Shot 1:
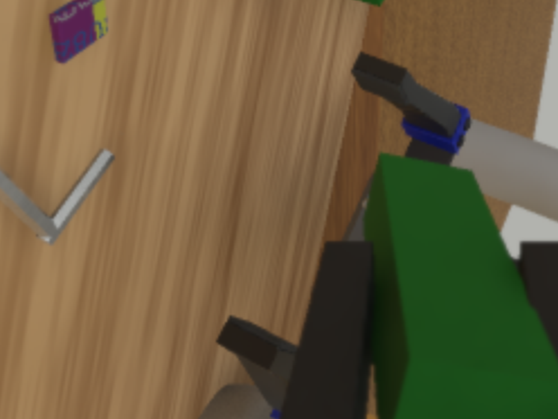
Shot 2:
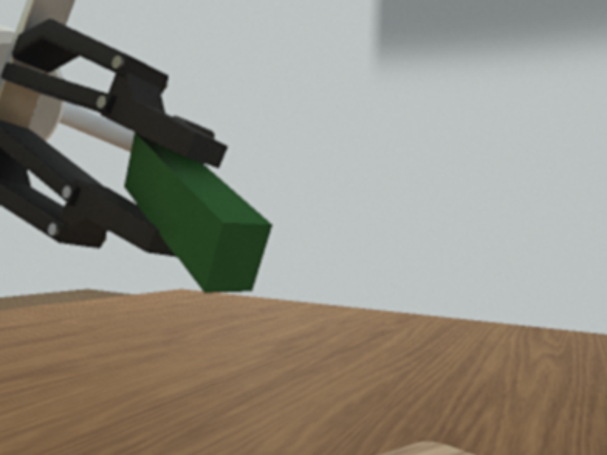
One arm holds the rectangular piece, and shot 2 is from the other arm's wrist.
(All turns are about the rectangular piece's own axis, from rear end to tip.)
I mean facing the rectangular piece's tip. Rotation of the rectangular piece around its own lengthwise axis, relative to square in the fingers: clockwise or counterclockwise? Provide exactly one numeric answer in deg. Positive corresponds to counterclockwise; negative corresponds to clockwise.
14
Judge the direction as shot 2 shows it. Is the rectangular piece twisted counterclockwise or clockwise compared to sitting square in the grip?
counterclockwise
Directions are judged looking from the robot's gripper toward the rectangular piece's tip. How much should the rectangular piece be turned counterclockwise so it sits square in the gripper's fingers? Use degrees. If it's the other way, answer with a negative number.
14
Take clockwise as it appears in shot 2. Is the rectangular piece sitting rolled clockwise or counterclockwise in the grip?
counterclockwise
